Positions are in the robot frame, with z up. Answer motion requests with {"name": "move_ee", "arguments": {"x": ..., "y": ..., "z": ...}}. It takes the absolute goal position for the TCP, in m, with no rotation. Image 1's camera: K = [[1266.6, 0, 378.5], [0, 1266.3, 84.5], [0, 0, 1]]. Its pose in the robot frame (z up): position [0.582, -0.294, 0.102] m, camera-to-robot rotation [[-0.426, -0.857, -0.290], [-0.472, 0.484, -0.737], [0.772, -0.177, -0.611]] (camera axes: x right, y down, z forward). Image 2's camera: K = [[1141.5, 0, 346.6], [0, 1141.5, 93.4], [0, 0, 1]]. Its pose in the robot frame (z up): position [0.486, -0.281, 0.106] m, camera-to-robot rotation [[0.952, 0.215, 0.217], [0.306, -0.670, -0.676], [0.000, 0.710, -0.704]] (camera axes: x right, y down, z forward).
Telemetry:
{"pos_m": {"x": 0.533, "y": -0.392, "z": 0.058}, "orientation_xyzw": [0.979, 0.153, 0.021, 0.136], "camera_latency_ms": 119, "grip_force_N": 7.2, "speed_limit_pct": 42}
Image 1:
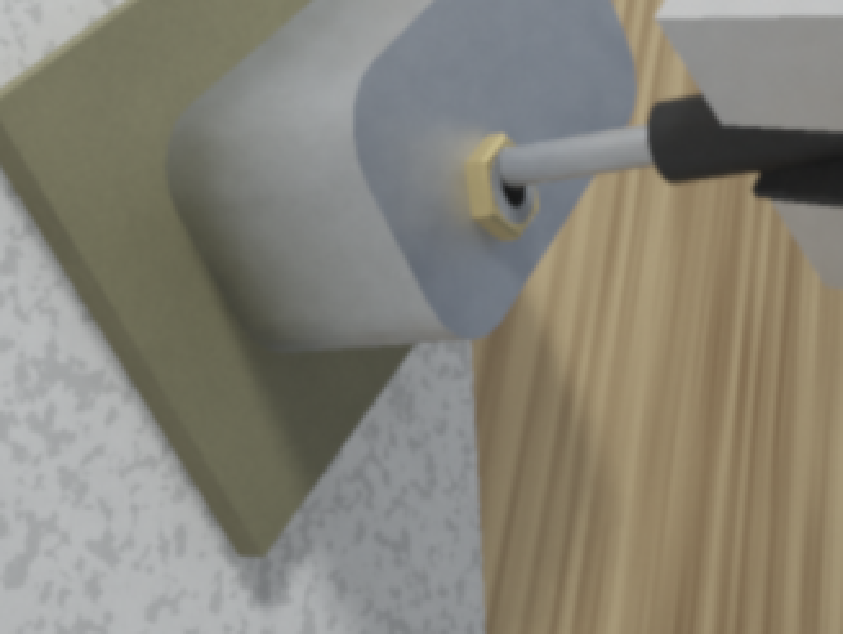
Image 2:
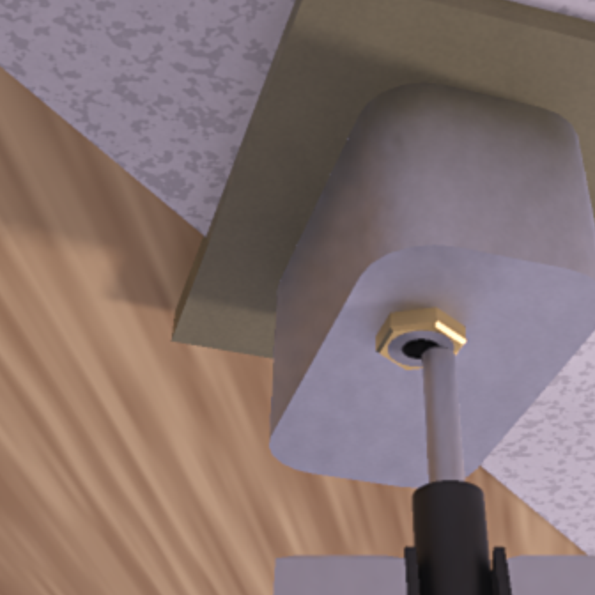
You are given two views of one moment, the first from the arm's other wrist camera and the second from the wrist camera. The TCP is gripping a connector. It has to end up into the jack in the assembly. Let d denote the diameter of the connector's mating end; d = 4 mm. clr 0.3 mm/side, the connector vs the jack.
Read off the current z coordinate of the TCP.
0.058
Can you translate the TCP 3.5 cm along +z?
{"name": "move_ee", "arguments": {"x": 0.533, "y": -0.392, "z": 0.093}}
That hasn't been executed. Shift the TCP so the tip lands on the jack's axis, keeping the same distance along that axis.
{"name": "move_ee", "arguments": {"x": 0.531, "y": -0.392, "z": 0.058}}
